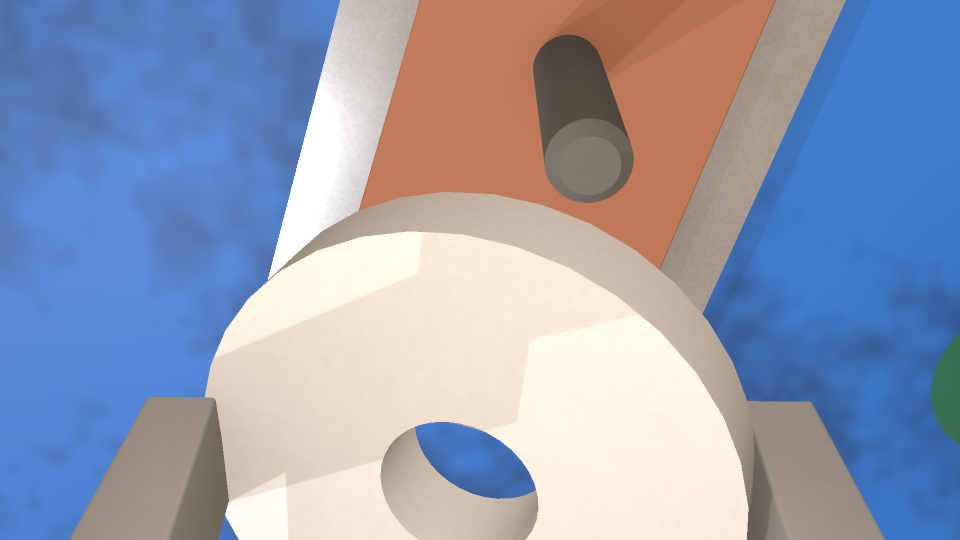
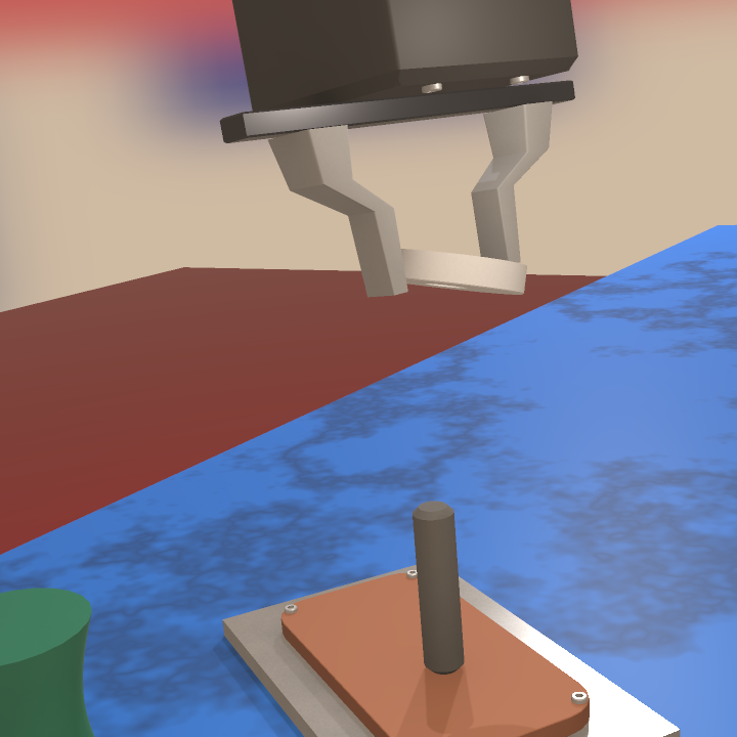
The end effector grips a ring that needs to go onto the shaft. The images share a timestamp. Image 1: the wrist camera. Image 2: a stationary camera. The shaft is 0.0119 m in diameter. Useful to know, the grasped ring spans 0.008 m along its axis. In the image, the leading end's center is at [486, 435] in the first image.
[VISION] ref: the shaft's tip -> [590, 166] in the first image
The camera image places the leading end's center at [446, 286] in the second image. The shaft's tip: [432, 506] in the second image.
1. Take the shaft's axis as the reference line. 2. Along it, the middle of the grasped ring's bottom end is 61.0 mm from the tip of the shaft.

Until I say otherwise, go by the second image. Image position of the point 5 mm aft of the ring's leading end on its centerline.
[449, 268]
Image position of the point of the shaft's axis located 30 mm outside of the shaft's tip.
[425, 404]
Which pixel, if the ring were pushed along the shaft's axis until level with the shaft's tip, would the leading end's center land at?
[460, 491]
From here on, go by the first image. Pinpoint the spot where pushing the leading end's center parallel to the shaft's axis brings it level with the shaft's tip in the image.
[489, 175]
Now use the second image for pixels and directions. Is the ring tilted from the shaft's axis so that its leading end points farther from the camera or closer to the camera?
closer
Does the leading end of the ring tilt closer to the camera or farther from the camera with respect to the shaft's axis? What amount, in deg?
12° closer
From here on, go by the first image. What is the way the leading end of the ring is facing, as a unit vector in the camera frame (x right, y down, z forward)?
[0.28, -0.42, 0.86]
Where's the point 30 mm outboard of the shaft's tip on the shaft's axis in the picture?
[612, 262]
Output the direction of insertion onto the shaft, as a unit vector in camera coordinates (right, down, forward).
[0.01, -0.43, 0.90]
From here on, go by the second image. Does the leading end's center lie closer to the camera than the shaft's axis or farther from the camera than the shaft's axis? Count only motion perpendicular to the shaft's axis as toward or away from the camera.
farther
